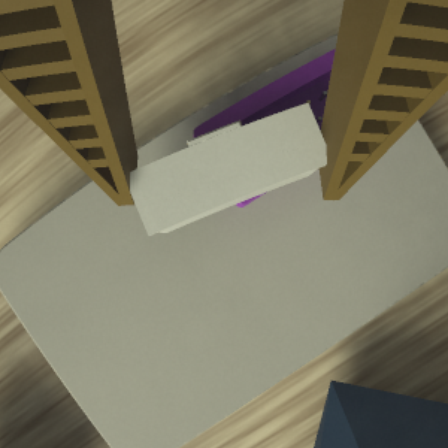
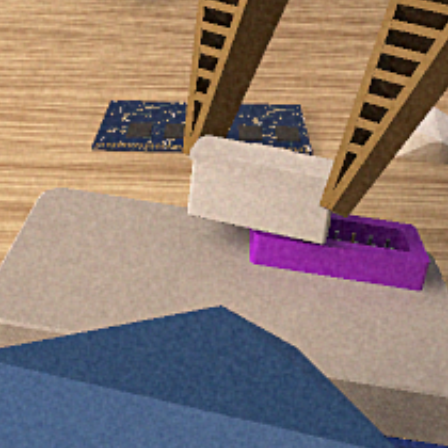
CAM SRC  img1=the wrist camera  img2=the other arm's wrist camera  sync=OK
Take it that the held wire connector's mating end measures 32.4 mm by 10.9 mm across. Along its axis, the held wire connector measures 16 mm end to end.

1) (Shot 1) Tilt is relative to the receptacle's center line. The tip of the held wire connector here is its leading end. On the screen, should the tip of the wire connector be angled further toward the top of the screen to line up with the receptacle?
No

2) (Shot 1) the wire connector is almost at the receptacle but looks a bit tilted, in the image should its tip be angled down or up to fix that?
its tip should be angled down.

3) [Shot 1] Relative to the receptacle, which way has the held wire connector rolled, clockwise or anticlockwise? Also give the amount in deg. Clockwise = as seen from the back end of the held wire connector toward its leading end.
11° clockwise

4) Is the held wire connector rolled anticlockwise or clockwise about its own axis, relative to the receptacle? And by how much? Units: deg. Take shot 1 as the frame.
11° clockwise

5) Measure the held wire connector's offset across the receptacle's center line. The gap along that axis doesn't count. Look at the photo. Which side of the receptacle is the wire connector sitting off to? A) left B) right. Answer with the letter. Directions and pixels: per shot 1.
A

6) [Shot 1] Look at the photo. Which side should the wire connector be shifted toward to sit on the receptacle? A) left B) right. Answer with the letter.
B

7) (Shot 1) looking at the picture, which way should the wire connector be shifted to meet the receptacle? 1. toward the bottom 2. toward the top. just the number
2

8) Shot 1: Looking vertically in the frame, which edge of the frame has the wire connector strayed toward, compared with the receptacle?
The bottom edge

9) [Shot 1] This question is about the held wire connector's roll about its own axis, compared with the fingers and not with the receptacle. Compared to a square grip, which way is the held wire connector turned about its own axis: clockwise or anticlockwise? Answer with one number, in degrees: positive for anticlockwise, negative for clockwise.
21

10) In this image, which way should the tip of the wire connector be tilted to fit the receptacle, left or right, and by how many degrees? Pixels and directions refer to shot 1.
Left, 2 degrees

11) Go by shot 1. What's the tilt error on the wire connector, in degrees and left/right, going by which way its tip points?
2° right
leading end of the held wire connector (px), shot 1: [227, 178]
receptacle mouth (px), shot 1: [299, 117]
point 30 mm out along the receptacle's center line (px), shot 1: [332, 68]
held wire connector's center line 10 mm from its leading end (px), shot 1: [228, 171]
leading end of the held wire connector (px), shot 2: [258, 219]
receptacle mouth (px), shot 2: [338, 229]
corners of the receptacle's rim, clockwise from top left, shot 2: [270, 208], [402, 229], [411, 252], [271, 229]
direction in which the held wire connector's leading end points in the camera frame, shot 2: [-0.10, 0.95, 0.31]
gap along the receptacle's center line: 0.8 mm
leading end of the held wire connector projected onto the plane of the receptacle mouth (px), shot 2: [257, 222]
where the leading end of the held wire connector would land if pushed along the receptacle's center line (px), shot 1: [227, 179]

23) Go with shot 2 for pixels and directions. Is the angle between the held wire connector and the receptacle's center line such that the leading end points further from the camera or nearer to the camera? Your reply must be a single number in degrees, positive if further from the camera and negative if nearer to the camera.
1

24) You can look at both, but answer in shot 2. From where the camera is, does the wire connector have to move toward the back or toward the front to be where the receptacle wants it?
back

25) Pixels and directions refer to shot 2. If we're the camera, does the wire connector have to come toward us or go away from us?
away from us
